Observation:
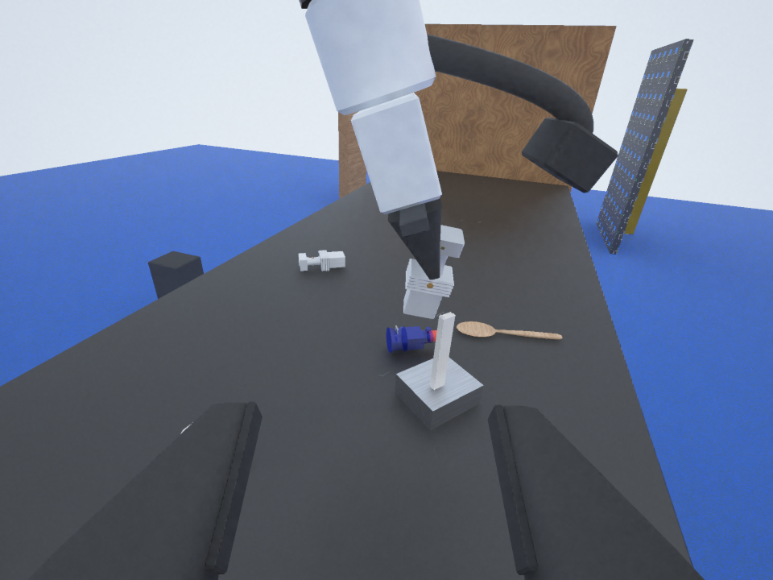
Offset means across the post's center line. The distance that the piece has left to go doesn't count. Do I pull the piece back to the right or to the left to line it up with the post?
right
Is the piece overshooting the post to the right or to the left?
left
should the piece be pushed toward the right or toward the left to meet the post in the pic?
toward the right
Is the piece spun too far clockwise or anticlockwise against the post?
clockwise
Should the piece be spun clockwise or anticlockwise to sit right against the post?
anticlockwise
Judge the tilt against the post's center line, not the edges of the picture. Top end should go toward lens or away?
away
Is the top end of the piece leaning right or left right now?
Right
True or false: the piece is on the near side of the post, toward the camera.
True
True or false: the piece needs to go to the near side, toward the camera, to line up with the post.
False
